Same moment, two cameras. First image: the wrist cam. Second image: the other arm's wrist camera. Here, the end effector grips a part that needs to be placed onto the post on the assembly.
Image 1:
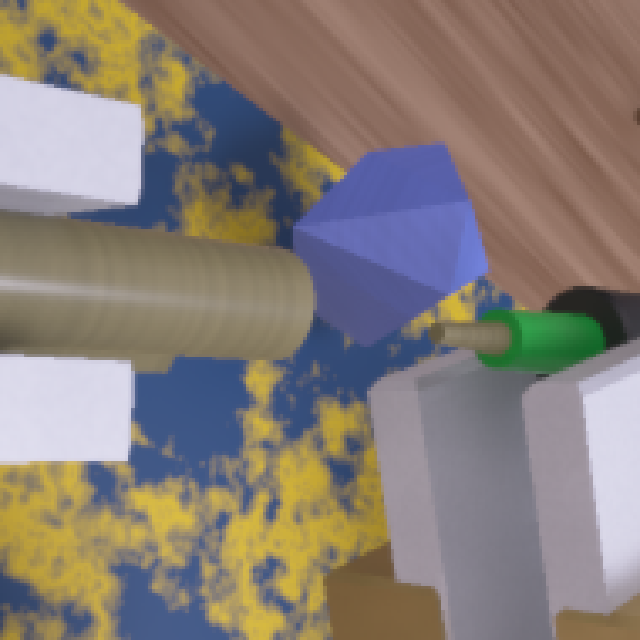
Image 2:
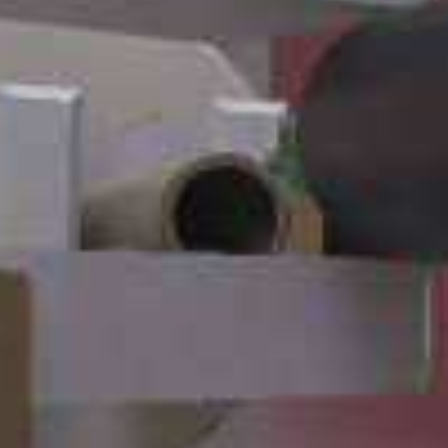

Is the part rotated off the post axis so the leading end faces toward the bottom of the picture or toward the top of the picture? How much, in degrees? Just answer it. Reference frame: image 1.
0.1° up

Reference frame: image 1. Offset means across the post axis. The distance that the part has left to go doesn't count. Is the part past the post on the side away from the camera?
Yes

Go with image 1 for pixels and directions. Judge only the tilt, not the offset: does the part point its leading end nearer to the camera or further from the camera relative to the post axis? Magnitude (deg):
1.1° nearer

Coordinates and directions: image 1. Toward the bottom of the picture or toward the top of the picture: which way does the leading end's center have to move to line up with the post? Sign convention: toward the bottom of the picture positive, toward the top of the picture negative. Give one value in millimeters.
1.2

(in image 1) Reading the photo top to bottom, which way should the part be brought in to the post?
Toward the bottom
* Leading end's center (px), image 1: (277, 305)
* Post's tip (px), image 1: (436, 332)
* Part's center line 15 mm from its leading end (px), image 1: (147, 292)
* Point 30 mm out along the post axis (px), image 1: (212, 312)
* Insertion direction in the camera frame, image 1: [0.69, 0.04, 0.72]
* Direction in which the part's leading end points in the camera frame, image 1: [0.70, 0.04, 0.71]
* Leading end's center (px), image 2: (226, 218)
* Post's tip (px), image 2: (279, 160)
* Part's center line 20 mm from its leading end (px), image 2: (165, 227)
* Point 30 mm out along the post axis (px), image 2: (174, 178)
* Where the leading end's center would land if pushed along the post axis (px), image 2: (299, 212)
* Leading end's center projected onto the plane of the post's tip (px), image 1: (410, 318)
